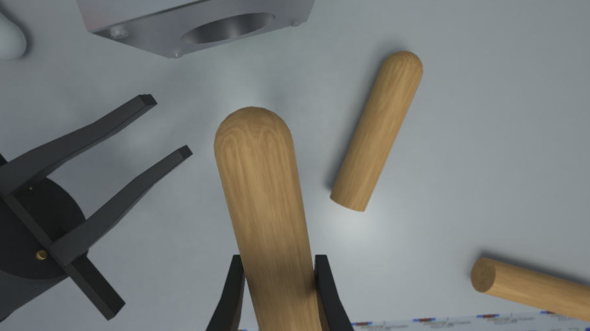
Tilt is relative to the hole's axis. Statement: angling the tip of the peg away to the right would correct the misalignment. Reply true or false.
false

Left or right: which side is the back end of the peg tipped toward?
Left

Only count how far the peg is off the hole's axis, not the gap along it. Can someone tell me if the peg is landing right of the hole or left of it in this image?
It's landing left of it.

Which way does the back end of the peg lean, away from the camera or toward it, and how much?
Away from the camera, 9 degrees.

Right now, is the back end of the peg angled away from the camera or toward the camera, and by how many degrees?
Away from the camera, 9 degrees

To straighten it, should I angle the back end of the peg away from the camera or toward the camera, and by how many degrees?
Toward the camera, 9 degrees
